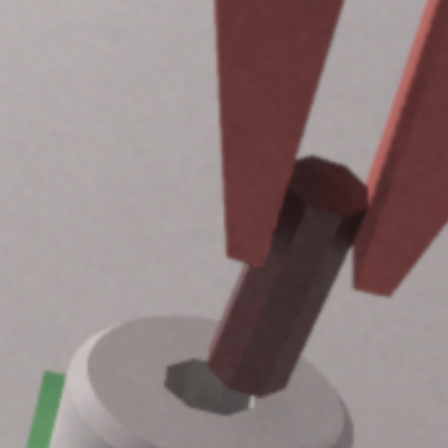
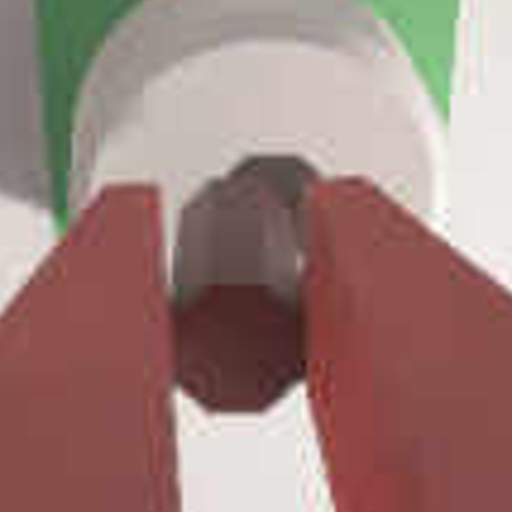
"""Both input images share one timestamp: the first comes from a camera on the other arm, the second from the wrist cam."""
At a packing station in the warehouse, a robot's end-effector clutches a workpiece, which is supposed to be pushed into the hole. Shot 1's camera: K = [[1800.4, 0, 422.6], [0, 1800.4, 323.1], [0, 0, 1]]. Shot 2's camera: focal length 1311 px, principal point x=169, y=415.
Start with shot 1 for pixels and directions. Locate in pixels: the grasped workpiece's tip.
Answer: x=247, y=366
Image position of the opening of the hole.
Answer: x=210, y=386
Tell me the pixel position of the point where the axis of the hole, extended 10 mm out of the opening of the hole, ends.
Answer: x=229, y=320
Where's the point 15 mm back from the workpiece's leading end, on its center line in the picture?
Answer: x=286, y=278
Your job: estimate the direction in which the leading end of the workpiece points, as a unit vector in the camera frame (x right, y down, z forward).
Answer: [-0.37, 0.71, 0.60]
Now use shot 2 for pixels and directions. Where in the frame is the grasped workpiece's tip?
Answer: x=235, y=230
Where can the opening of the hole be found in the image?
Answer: x=271, y=209
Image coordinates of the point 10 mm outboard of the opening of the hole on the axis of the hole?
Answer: x=282, y=258
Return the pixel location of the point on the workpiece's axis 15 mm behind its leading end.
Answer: x=235, y=284
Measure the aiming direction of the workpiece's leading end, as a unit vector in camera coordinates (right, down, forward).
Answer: [0.04, -0.43, 0.90]
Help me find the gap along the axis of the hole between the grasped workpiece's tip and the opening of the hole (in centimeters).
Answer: 0.42
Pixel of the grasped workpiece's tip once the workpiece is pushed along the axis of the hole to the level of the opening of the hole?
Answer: x=231, y=210
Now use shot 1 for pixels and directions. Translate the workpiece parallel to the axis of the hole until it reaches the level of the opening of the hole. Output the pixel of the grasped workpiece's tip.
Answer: x=239, y=393
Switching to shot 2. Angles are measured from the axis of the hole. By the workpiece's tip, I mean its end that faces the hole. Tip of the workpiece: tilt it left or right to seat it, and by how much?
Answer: Left by 2.2°
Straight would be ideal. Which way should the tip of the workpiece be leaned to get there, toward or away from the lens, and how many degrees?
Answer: Toward the lens, 10.1°
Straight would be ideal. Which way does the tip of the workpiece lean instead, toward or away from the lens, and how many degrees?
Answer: Away from the lens, 10.1°
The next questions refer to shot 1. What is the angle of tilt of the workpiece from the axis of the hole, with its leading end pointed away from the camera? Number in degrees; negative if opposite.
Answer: 9.1
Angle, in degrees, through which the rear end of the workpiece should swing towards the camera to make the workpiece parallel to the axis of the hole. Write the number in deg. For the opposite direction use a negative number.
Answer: -9.1
